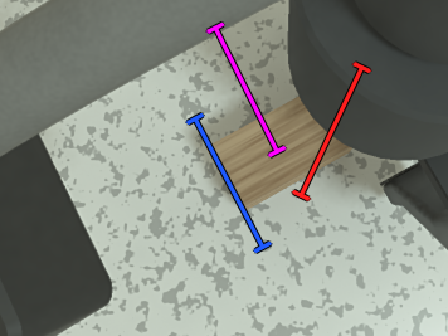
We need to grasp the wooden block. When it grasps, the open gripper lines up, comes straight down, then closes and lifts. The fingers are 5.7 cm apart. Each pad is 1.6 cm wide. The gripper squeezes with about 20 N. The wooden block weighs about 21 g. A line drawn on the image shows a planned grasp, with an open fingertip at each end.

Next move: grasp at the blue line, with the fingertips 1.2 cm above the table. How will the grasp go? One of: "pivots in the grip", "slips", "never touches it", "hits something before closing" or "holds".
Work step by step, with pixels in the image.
Open fingertips: (195, 118) and (262, 247)
Way in: clear.
The fingers overlap it by 1.5 cm from their tips.
Width at the pads: 2.5 cm
Once gripped, the pads press on it head-on.
Weight: about 21 g
Center of mass: (281, 150), 2.2 cm horizontally from the middle of where it's gripped
The pads can hold that.
Answer: holds
